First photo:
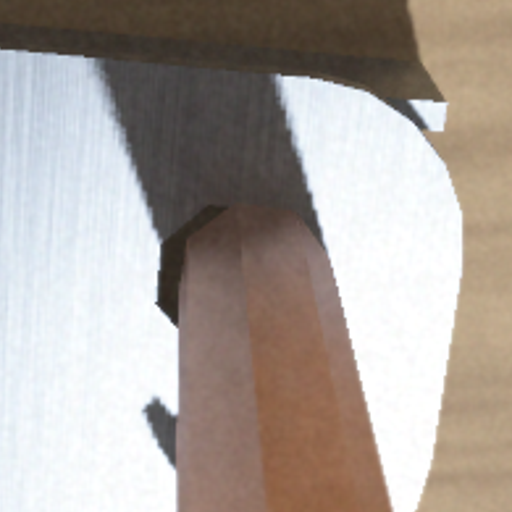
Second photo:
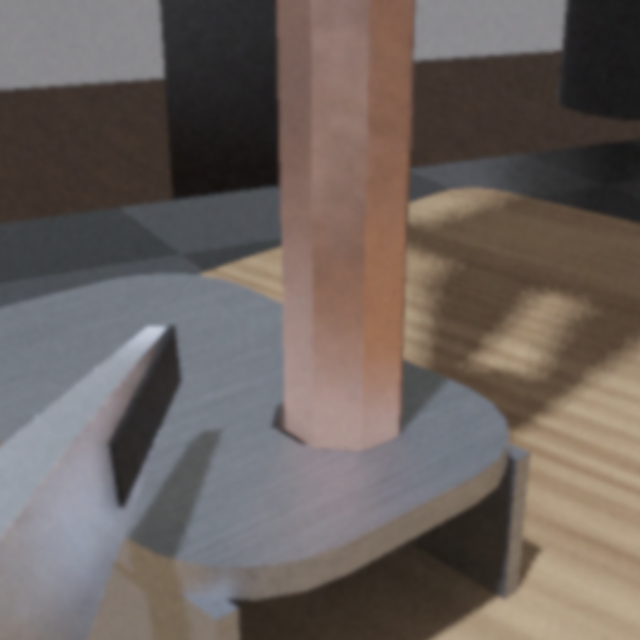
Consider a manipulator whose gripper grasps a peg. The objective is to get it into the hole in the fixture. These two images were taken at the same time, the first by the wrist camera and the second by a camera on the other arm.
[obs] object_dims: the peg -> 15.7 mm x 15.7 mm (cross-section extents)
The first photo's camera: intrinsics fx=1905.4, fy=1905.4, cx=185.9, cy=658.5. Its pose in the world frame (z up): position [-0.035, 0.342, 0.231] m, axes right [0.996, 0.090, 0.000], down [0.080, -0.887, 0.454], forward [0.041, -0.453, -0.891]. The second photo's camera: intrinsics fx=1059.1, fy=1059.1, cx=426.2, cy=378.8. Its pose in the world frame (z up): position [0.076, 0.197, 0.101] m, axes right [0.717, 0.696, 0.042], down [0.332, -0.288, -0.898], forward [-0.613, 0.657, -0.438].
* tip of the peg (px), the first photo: (254, 278)
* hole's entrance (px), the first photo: (231, 281)
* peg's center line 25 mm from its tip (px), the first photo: (262, 350)
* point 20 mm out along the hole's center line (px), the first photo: (235, 337)
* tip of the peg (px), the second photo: (344, 421)
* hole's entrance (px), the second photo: (330, 417)
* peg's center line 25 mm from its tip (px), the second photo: (345, 253)
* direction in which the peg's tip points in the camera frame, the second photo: [-0.04, 0.90, 0.44]
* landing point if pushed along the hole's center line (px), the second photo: (344, 422)
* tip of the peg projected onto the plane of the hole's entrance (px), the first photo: (254, 278)
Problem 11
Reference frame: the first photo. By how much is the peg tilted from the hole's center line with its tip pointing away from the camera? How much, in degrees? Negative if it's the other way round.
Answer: 0
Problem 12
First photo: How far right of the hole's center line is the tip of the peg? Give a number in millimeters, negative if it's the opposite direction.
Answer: 2.5
